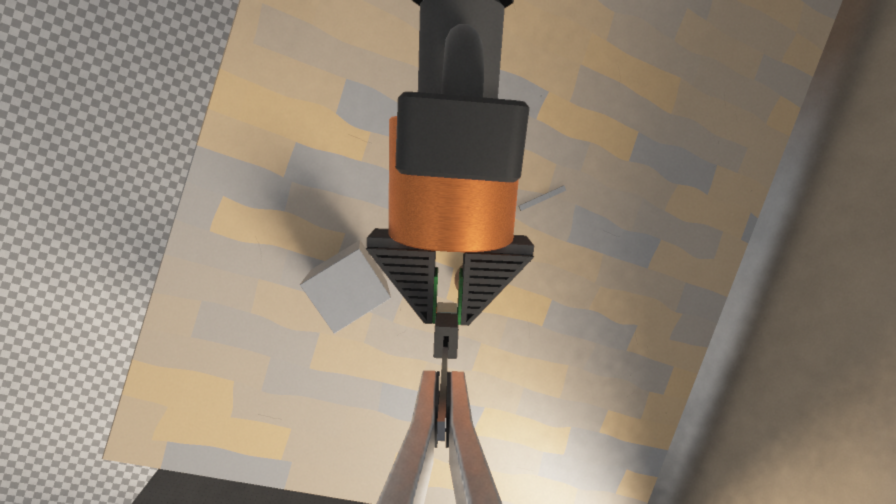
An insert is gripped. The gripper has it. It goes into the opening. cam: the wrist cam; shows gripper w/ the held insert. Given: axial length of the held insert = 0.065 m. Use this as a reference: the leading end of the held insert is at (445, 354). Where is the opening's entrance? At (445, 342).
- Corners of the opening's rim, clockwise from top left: (443, 335), (449, 336), (448, 349), (442, 349)
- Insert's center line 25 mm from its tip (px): (444, 376)
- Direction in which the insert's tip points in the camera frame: [0.01, -0.14, 0.99]
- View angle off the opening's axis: 20.8 degrees
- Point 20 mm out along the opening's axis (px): (445, 358)
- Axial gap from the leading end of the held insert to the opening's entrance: 6 mm
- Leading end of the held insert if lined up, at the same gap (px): (445, 347)
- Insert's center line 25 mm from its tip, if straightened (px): (444, 376)
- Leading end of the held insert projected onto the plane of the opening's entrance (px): (445, 349)

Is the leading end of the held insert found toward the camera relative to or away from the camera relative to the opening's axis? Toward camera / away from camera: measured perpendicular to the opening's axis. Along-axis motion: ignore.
Away

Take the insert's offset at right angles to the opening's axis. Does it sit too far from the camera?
Yes.
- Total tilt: 0.7 degrees
